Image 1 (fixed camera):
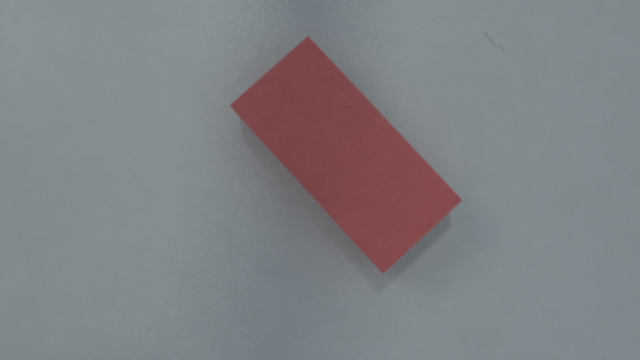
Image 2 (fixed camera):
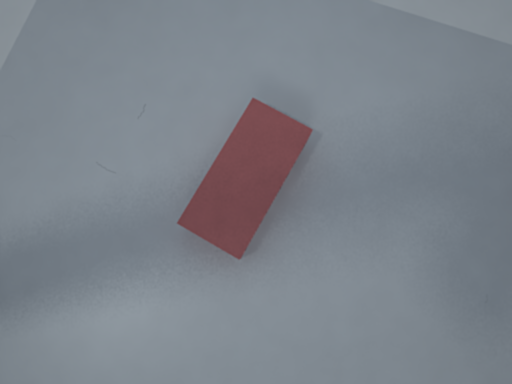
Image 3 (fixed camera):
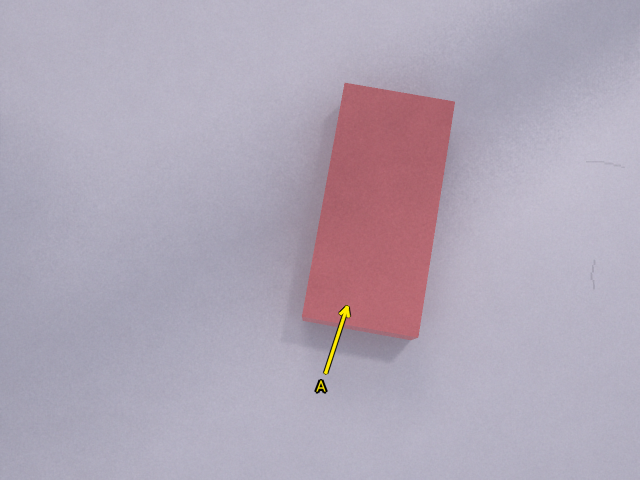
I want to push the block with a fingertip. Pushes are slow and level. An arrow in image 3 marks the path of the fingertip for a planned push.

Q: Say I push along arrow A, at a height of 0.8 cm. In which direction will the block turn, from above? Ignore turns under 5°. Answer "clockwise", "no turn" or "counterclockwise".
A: no turn
